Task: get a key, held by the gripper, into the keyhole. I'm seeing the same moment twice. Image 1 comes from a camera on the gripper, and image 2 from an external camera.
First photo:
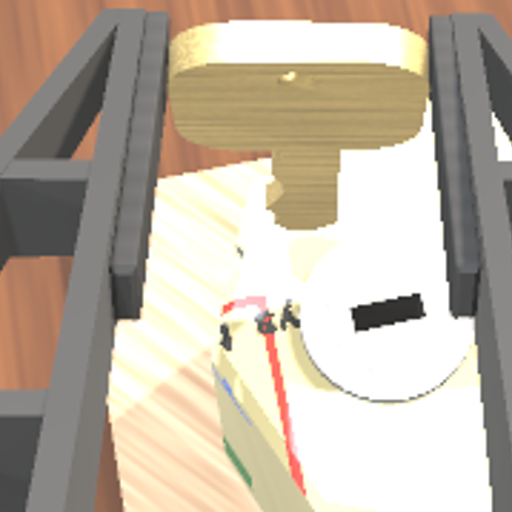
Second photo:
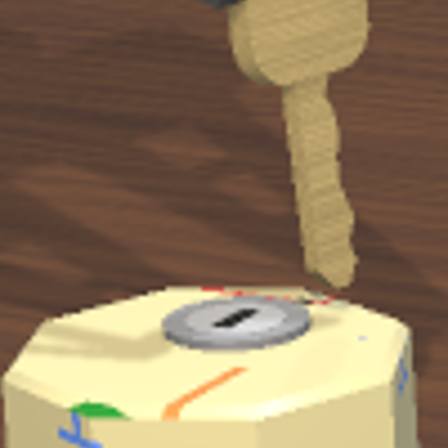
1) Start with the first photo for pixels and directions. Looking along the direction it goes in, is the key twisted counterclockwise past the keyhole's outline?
No.

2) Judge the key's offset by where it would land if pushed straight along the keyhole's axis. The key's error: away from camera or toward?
Away from the camera.

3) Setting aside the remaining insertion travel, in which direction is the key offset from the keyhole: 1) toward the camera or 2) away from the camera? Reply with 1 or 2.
2

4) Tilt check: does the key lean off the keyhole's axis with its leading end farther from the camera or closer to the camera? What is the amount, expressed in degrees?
farther, 6 deg

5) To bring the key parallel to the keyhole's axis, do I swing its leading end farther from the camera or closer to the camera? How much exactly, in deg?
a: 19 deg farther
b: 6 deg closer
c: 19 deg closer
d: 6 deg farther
b

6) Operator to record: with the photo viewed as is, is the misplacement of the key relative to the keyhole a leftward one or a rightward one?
Leftward

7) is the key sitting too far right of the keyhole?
no
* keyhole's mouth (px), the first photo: (388, 312)
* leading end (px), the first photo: (301, 219)
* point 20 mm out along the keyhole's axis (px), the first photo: (397, 249)
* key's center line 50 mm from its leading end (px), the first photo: (299, 57)
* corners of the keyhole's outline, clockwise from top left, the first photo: (349, 307), (420, 292), (426, 317), (355, 333)
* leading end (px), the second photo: (336, 285)
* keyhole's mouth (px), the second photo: (236, 318)
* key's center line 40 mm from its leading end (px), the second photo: (297, 5)
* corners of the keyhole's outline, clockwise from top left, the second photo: (210, 326), (242, 308), (261, 311), (229, 328)
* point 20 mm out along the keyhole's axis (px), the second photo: (225, 181)
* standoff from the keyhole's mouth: 3.9 mm
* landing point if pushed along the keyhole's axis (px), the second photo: (338, 312)
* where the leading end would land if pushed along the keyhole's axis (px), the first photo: (301, 232)
